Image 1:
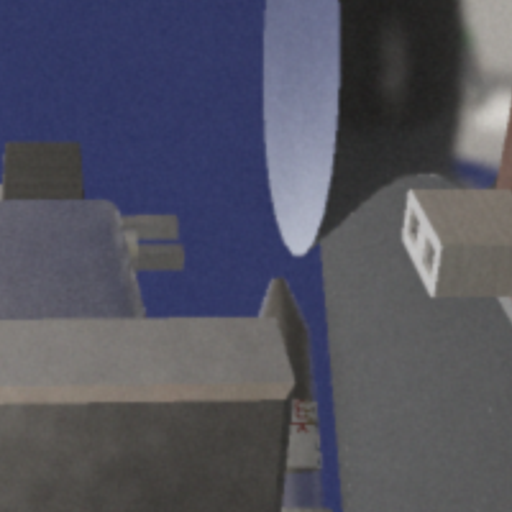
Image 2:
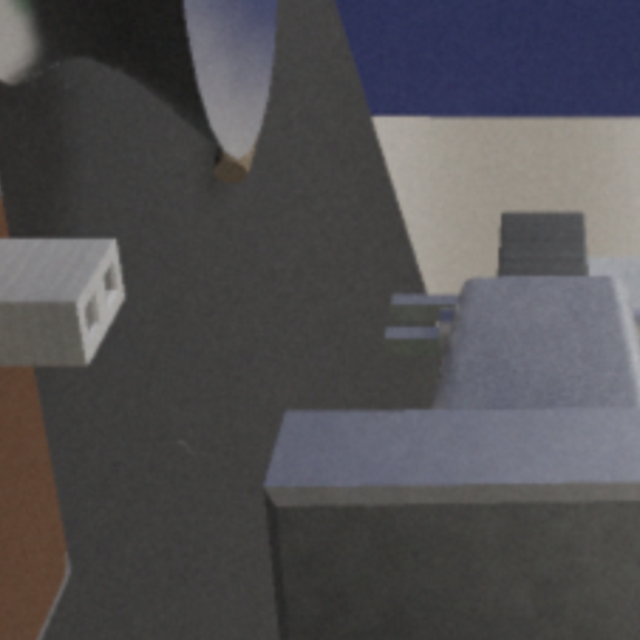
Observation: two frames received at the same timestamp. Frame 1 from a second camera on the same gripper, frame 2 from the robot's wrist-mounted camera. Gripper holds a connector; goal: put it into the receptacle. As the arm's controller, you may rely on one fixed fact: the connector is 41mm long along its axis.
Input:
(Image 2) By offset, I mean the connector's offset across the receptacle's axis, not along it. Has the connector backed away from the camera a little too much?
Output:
No
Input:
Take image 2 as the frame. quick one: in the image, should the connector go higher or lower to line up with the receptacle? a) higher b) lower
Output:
a
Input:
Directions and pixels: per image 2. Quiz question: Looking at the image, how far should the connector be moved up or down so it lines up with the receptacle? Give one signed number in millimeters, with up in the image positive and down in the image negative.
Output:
+3 mm
